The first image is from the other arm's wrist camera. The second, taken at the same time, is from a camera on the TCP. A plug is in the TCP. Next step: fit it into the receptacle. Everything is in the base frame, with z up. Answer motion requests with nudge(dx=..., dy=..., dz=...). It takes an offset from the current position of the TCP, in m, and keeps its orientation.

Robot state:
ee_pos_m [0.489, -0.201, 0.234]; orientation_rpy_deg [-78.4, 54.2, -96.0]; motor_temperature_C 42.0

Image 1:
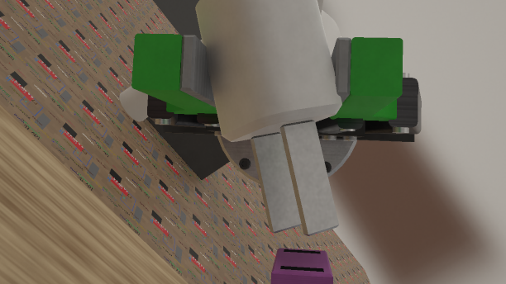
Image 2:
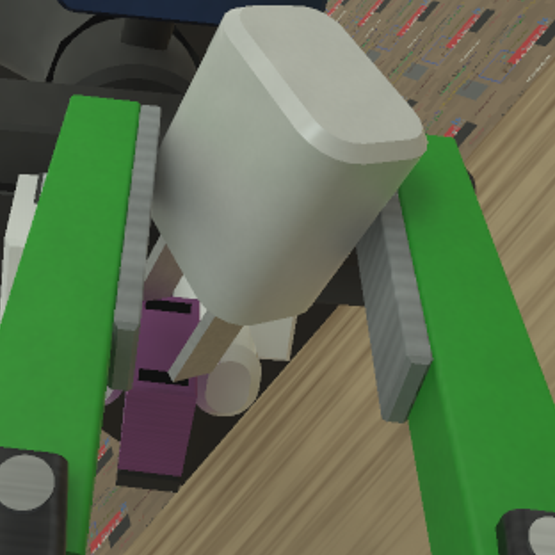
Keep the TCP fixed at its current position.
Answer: nudge(dx=0.000, dy=0.000, dz=0.000)
